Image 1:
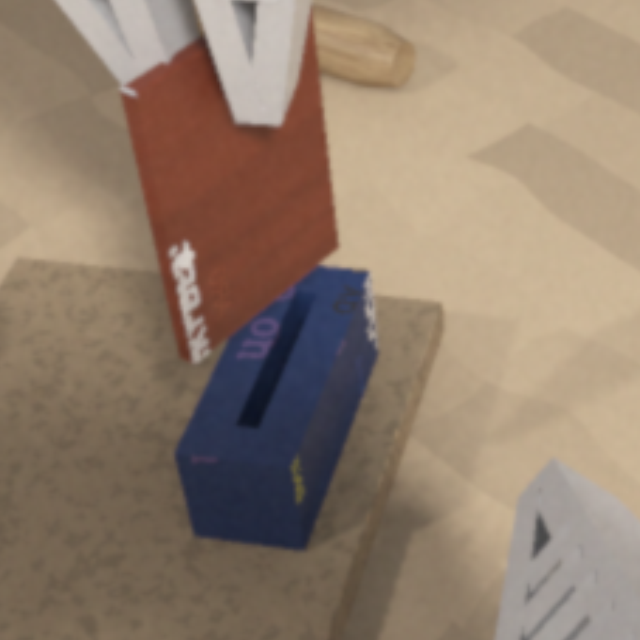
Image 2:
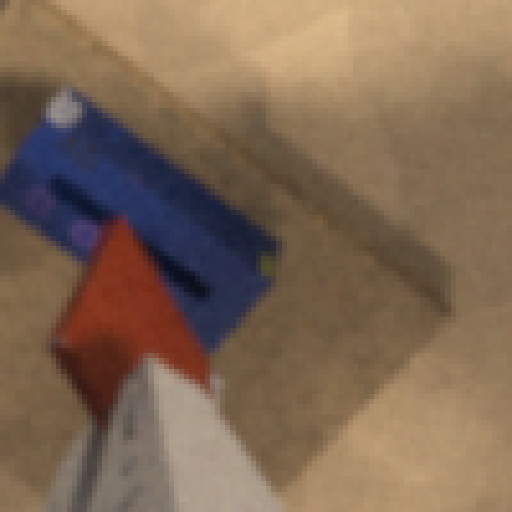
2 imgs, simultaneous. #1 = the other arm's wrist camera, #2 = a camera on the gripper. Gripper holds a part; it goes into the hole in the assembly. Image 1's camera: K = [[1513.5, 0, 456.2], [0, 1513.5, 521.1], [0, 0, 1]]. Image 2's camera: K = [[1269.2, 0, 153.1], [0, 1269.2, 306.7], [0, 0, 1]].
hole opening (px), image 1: [277, 356]
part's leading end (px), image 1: [262, 302]
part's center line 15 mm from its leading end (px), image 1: [243, 185]
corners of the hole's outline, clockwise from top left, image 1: [295, 290], [317, 292], [258, 428], [234, 425]
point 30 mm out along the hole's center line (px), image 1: [242, 136]
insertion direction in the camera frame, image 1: [0.04, 0.68, 0.73]
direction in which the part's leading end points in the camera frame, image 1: [0.04, 0.68, 0.73]
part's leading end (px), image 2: [165, 303]
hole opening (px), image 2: [130, 239]
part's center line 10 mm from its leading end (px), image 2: [153, 341]
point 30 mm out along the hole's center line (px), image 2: [84, 345]
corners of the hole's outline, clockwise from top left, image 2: [56, 172], [215, 288], [201, 303], [44, 189]
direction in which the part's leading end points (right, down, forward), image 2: [0.14, -0.42, 0.90]
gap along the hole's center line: 13.5 mm
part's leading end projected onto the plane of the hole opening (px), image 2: [180, 258]
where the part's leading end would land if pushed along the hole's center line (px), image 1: [277, 394]
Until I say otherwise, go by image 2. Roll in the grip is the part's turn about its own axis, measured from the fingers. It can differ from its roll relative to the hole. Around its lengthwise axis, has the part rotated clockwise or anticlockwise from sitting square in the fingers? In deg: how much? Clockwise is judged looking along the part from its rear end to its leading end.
24° clockwise
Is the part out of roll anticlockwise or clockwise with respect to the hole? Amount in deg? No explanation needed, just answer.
24° clockwise
